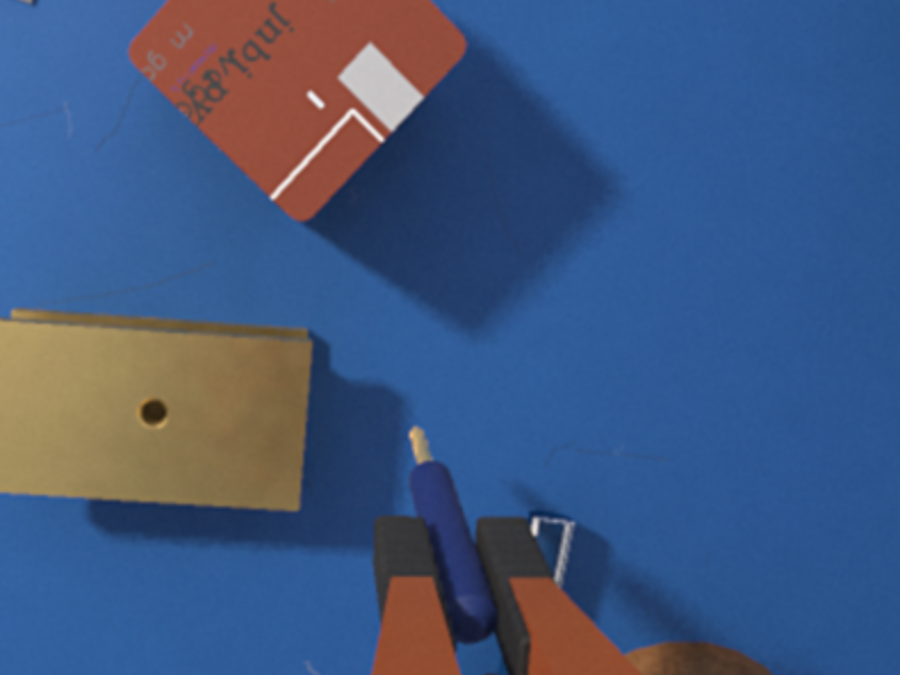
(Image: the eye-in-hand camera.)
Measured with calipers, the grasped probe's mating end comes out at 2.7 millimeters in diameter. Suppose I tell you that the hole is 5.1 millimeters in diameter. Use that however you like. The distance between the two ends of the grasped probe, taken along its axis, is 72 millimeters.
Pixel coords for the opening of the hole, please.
[153, 413]
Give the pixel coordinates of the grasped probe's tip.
[415, 427]
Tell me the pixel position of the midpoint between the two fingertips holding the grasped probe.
[449, 542]
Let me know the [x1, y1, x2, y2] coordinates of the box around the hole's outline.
[140, 400, 166, 426]
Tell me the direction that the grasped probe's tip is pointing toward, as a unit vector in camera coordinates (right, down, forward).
[0.01, -0.35, 0.94]
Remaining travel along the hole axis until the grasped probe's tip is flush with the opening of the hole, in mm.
Hard to tell when looking along the axis: about 0 to 17 mm. A look from the side would settle it.
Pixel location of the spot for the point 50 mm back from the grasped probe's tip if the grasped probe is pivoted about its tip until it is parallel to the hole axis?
[465, 503]
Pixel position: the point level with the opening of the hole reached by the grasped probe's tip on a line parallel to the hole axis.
[414, 425]
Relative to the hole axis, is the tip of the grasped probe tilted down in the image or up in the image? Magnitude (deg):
Up, 8°
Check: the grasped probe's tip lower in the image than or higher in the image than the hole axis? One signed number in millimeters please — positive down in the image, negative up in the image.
3
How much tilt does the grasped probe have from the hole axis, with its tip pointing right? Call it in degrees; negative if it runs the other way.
2
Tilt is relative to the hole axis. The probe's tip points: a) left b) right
b
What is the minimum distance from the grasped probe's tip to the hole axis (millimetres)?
51 mm
